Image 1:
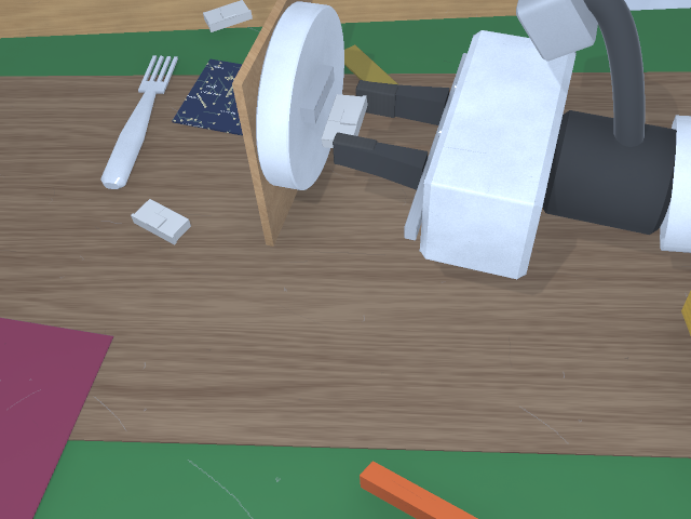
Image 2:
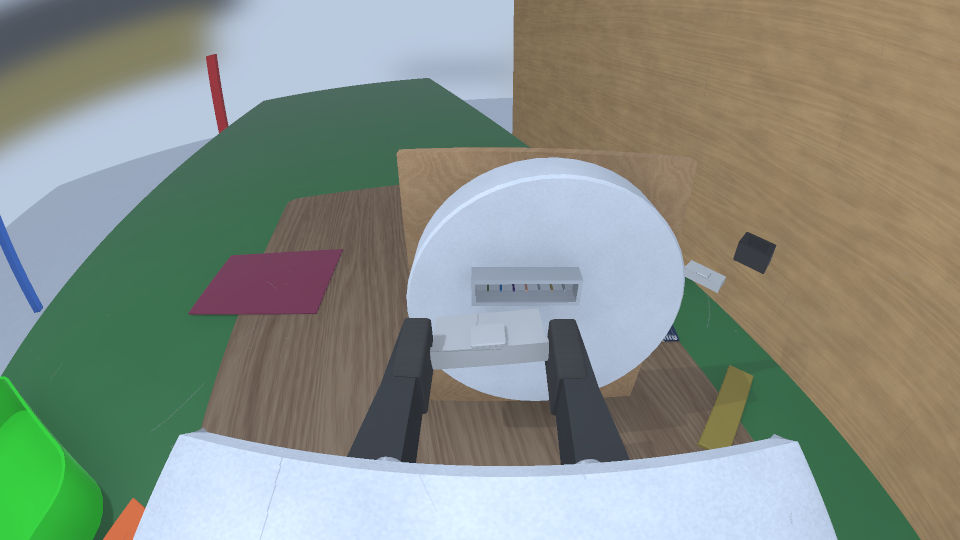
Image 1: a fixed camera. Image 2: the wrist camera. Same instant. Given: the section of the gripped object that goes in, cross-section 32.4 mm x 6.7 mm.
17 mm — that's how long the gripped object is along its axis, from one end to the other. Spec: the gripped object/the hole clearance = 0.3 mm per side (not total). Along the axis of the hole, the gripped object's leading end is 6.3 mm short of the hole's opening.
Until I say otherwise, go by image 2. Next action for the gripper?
Tilt the gripped object's back end 3° away from the camera, pivoting on its leading end. Turn it 5° clockwise, as seen from its back end. Move the gripped object 13.1 mm right and 5.0 mm toward the camera. Then push it straight in.
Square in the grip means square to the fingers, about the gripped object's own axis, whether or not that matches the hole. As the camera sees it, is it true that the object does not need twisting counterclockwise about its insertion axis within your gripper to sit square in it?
Yes
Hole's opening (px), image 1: [324, 94]
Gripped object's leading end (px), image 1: [329, 120]
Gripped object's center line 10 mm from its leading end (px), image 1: [347, 122]
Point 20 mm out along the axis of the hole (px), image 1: [359, 100]
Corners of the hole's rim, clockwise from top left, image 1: [332, 69], [333, 80], [315, 120], [314, 110]
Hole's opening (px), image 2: [527, 293]
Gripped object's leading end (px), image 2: [488, 320]
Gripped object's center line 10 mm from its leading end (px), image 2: [488, 341]
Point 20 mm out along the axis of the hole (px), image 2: [532, 335]
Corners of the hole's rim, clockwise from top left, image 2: [475, 284], [578, 283], [575, 302], [475, 302]
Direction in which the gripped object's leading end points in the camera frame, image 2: [-0.01, -0.51, 0.86]
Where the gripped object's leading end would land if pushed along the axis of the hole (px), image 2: [487, 308]
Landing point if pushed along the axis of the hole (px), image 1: [318, 118]
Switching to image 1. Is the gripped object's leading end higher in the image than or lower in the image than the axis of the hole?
Lower
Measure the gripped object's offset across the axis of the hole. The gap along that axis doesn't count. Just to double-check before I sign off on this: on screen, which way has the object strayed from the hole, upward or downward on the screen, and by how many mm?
Downward, 13.1 mm
